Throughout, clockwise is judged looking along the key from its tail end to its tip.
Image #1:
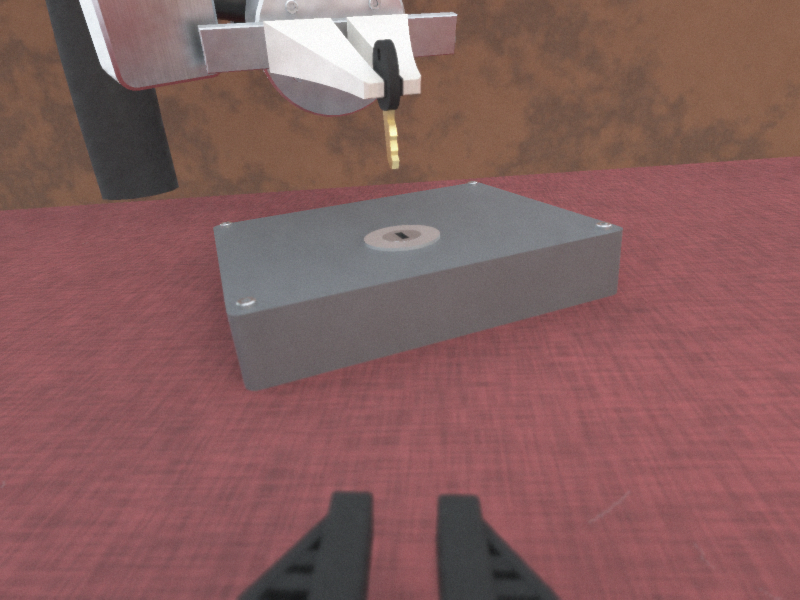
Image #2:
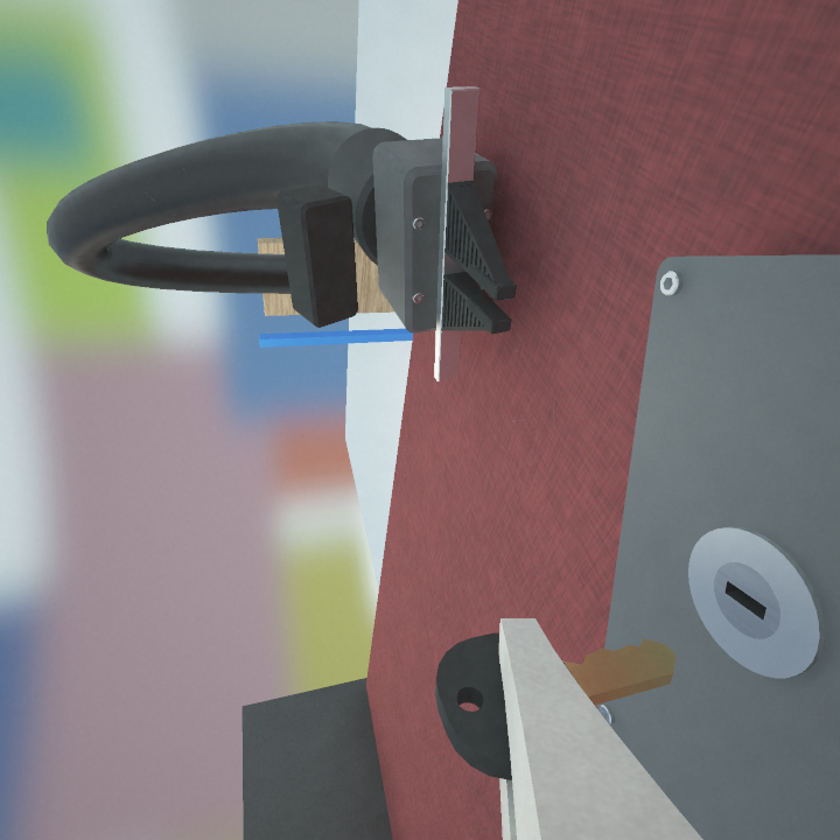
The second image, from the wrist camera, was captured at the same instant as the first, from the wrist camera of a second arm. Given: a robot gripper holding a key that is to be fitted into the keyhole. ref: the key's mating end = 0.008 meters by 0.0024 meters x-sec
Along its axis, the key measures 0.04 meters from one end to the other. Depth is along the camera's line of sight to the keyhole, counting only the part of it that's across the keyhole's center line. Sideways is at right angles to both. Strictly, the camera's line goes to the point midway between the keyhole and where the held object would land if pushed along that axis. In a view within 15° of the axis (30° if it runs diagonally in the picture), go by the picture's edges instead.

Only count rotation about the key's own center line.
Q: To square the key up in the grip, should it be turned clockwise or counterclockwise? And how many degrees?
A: counterclockwise, 5°
